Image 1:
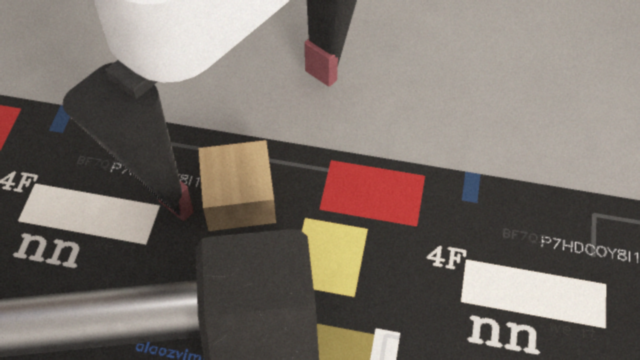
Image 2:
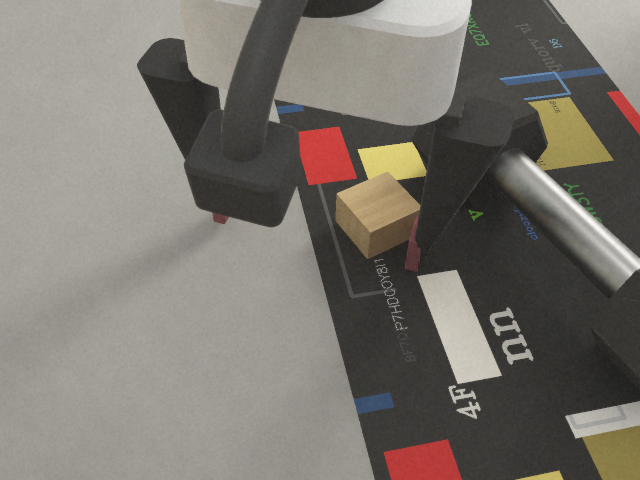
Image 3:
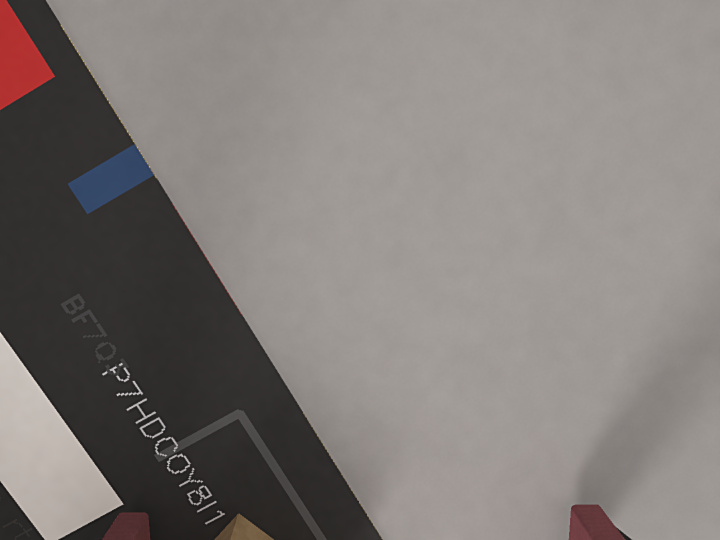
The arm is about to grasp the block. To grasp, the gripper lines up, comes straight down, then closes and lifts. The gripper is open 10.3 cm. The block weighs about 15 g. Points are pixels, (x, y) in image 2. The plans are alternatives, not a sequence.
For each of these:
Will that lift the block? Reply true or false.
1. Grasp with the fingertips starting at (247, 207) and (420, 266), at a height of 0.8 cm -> false
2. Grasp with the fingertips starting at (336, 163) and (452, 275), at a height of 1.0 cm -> true
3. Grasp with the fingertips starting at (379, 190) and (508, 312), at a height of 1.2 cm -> false
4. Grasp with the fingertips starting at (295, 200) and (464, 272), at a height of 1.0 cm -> true
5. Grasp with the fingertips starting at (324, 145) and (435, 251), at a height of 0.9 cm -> true
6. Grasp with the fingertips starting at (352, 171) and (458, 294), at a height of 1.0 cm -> true
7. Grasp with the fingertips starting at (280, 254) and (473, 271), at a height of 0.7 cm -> false
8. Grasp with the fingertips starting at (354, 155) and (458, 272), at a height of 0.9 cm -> true
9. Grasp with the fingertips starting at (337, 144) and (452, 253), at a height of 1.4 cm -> true
